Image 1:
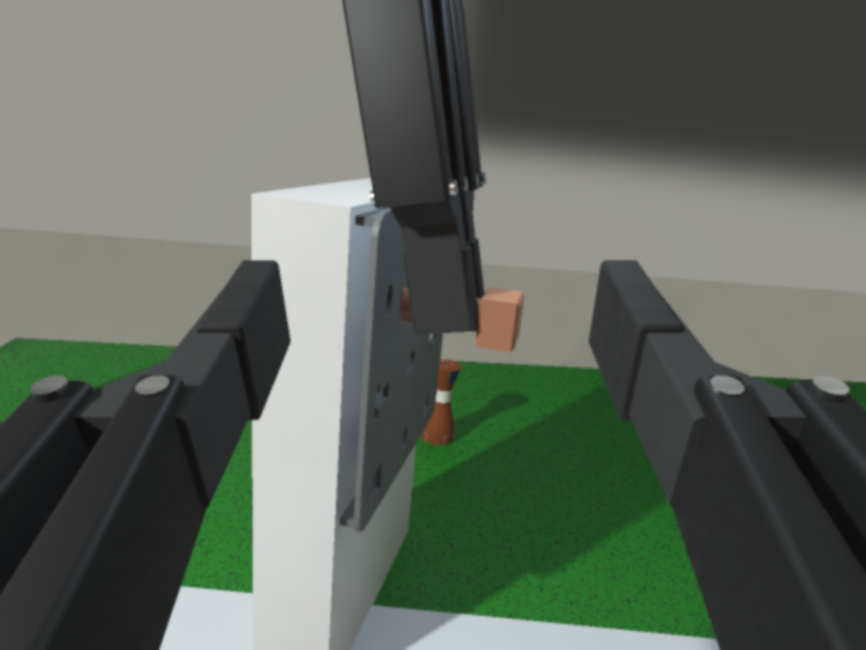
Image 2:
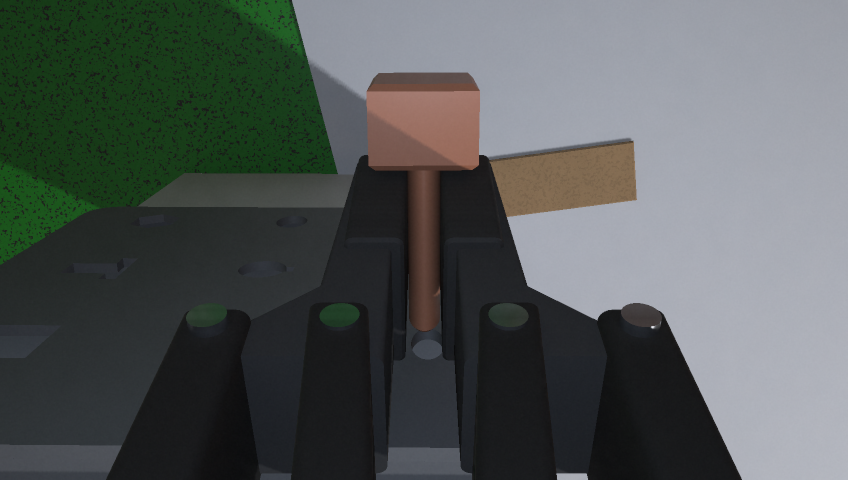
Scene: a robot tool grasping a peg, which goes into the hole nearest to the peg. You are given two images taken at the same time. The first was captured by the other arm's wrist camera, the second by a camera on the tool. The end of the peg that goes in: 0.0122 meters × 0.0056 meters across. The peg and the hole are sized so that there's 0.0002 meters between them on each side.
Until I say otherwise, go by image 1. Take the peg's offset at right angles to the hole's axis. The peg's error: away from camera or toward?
Away from the camera.

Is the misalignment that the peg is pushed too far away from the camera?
Yes
